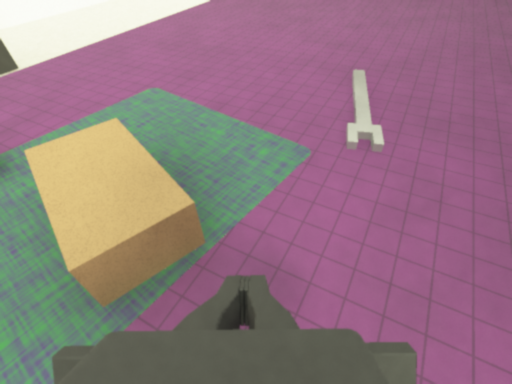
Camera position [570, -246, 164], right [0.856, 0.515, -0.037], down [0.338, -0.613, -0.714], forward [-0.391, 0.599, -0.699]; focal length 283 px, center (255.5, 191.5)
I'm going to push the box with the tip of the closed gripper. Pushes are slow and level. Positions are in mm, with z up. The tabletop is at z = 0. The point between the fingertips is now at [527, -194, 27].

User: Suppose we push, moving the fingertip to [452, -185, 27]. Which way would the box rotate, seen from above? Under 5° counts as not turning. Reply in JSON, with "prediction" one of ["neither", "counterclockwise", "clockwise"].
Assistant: {"prediction": "neither"}
